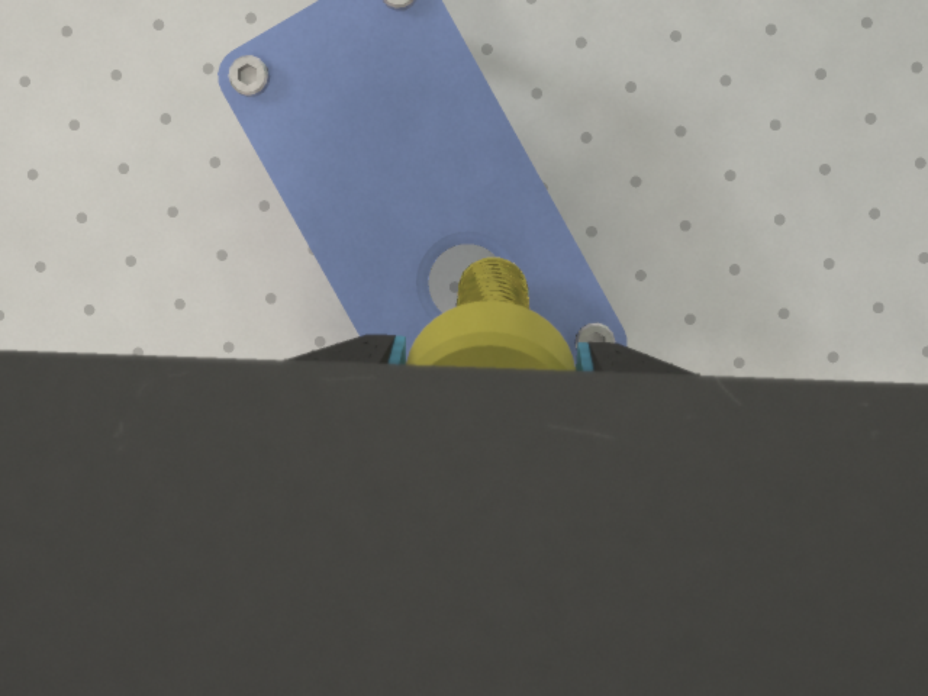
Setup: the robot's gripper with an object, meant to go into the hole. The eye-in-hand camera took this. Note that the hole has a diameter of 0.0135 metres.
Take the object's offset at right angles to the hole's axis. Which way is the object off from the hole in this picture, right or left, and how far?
Right, 4.5 mm
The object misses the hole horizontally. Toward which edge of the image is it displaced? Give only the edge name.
right
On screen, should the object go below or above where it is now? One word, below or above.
above
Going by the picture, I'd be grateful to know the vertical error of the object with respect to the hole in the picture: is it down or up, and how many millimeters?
Down, 1.1 mm
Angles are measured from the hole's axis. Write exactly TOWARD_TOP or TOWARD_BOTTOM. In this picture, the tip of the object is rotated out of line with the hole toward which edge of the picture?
TOWARD_TOP
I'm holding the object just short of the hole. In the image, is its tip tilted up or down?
Up
